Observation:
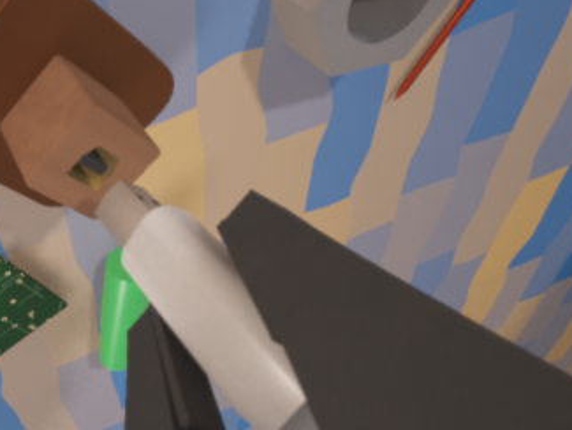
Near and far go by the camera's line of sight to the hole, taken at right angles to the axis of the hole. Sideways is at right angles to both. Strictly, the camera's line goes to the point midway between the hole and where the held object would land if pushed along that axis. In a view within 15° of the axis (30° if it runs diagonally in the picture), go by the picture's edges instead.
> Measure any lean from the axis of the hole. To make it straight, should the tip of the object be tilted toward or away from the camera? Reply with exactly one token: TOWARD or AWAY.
TOWARD

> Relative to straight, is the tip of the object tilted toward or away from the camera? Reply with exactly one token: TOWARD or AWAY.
AWAY

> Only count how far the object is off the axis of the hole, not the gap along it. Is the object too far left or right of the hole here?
right

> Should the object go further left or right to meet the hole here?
left

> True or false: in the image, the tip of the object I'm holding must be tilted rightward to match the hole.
True

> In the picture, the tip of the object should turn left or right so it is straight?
right

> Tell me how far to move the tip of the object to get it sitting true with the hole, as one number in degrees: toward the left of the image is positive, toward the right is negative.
-6°

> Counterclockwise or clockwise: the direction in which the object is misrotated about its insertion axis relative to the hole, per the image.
counterclockwise
